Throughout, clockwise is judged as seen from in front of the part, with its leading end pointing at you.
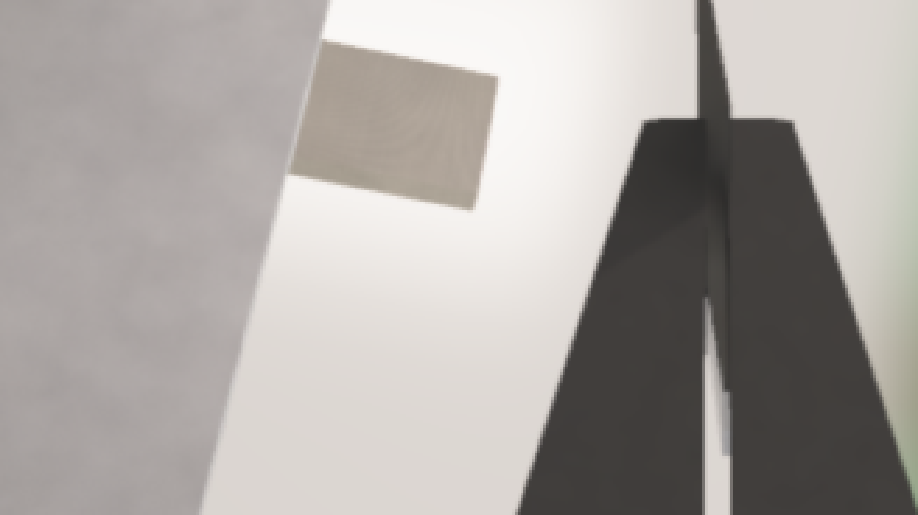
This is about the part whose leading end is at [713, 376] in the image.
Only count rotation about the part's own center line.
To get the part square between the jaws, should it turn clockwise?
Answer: No

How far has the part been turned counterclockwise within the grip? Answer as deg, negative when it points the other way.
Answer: -8
